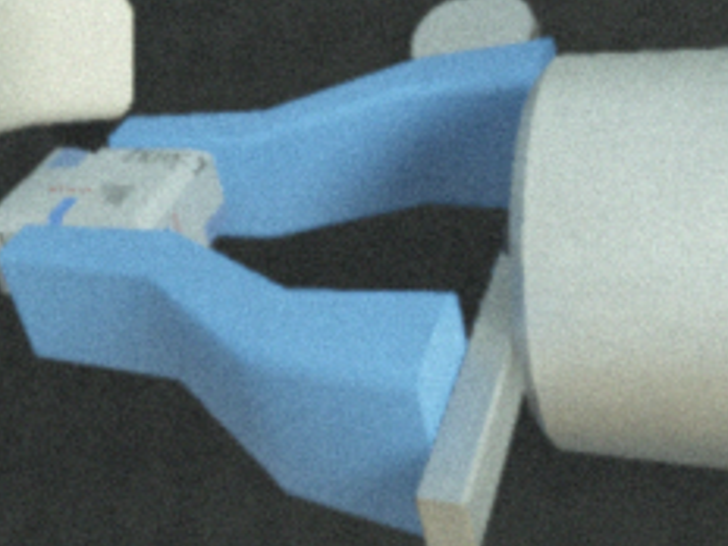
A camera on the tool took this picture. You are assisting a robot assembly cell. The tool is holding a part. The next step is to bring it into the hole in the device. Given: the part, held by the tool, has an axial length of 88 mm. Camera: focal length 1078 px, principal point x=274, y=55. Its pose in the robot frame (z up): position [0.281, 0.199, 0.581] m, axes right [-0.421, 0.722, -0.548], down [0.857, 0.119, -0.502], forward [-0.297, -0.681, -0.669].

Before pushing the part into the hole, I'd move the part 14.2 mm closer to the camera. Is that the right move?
No. That move goes the wrong way. Swing the part's back end 13° right and 18° farther from the camera, pivoting on its tip. Turn it 13° counterclockwise, as seen from its back end. Move the part 14.2 mm farther from the camera. Then push it straight in.

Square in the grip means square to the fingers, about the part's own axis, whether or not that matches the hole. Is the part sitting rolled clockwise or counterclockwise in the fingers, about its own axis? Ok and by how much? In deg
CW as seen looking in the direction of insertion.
Hard to tell from this view: somewhere between 15° clockwise and 17° counterclockwise. I'd look again from closer, or from another side.

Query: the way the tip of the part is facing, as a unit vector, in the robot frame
[0.22, -0.14, -0.96]

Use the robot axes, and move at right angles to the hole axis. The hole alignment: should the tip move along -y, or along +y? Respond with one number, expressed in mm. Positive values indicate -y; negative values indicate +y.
12.2

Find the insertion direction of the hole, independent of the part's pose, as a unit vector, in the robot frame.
[0.55, 0.00, -0.83]

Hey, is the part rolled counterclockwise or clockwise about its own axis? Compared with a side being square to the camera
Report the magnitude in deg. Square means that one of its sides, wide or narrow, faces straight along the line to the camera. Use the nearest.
Can't tell exactly from this view: probably between 12° counterclockwise and 44° counterclockwise. A closer look or another angle would help.
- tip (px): x=89, y=137
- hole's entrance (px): x=108, y=193
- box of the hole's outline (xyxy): [79, 182, 137, 204]
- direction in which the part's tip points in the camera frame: [0.33, 0.66, 0.67]
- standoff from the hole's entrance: 17.6 mm
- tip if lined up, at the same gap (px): x=78, y=103
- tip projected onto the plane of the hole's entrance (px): x=121, y=232
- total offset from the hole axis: 14.2 mm
